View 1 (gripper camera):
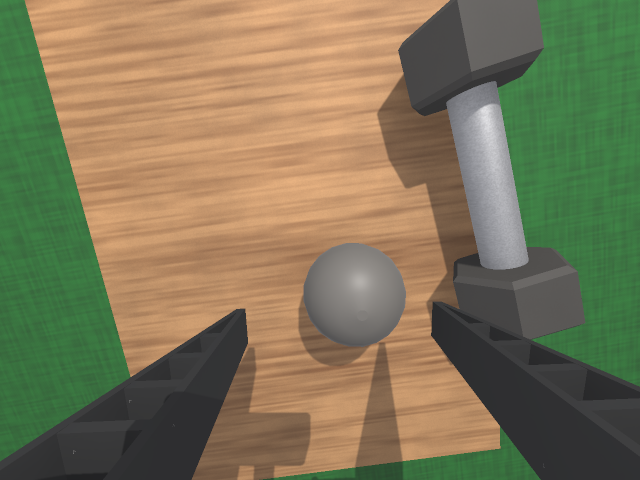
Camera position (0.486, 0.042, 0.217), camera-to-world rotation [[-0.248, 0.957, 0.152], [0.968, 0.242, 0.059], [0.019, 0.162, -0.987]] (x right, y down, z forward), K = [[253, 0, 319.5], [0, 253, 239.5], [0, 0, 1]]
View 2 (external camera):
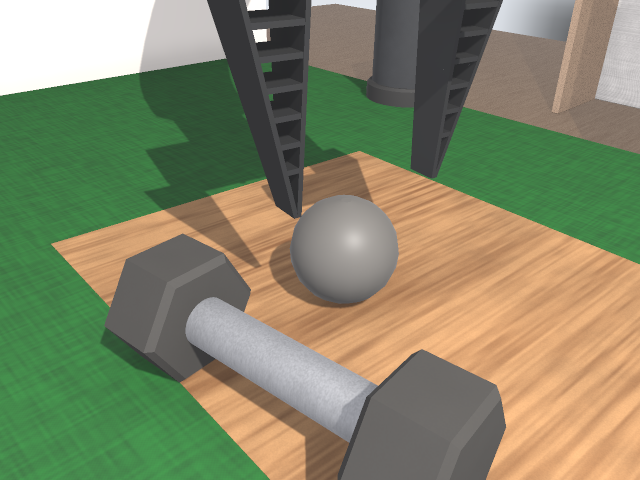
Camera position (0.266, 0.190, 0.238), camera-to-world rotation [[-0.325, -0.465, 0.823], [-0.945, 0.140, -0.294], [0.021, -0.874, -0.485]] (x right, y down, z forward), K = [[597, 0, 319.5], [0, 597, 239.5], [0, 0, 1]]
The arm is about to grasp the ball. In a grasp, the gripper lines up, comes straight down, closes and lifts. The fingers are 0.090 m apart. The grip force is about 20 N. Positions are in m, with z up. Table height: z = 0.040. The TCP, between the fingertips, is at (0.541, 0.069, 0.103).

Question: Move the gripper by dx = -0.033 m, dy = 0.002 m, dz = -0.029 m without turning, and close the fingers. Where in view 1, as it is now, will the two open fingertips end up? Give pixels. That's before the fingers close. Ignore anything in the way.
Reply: (275, 250) and (431, 245)

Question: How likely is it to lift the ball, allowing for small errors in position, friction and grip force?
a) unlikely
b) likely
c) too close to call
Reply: c

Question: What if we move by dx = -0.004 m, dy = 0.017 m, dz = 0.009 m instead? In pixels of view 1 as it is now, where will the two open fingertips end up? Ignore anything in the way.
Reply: (281, 335) and (479, 327)

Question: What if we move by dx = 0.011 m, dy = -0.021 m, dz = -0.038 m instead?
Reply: (226, 304) and (367, 299)
